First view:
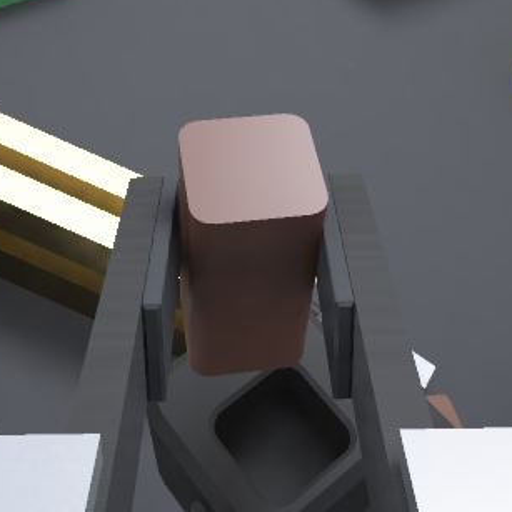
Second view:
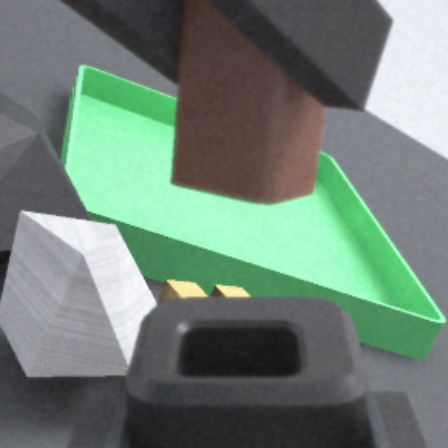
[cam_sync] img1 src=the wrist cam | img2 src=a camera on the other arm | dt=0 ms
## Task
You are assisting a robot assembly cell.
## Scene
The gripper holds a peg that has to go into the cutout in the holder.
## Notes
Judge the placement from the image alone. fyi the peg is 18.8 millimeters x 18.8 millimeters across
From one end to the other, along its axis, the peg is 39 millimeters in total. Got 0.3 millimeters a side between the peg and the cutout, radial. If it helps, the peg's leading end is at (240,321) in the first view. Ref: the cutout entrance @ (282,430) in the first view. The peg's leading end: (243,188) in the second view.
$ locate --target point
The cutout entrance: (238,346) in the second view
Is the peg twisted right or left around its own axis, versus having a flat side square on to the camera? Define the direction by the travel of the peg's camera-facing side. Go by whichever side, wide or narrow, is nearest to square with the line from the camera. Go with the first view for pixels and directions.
right

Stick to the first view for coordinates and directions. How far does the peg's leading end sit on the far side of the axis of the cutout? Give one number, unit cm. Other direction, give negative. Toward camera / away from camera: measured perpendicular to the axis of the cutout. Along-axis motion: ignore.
1.00

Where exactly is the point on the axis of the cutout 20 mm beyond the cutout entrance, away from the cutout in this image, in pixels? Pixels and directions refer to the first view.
(287,388)

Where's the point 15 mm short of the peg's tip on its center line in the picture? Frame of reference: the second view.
(253,92)

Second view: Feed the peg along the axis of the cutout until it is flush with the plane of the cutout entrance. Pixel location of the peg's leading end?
(243,314)

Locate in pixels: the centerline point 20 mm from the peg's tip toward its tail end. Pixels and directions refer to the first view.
(245,249)

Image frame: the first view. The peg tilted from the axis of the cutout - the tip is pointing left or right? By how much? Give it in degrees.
1 degree left

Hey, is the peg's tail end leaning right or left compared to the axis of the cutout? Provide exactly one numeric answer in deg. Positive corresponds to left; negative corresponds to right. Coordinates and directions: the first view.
-1

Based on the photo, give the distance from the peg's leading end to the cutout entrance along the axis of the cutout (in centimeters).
2.22

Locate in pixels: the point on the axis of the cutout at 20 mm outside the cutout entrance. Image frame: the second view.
(238,226)

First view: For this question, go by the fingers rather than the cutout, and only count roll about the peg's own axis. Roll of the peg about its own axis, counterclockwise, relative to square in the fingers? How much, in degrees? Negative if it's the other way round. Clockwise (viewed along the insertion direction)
8

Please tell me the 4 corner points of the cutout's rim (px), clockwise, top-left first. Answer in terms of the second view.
(182,322), (296,322), (303,374), (173,374)

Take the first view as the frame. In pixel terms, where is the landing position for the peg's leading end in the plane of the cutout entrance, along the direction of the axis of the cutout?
(239,372)

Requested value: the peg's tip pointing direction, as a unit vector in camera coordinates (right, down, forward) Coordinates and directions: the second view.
[-0.11, 0.93, 0.36]

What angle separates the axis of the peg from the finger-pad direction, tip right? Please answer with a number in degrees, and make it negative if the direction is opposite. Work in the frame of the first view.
-3

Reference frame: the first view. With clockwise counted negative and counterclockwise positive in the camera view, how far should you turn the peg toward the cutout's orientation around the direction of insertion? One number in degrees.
+30°

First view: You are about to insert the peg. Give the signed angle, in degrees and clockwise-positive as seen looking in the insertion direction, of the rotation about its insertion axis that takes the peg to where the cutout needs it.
-30°

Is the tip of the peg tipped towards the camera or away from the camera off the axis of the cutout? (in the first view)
towards

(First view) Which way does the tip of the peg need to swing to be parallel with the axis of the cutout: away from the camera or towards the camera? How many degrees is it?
8 degrees away

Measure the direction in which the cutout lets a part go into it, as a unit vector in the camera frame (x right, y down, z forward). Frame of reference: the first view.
[-0.01, 0.60, 0.80]
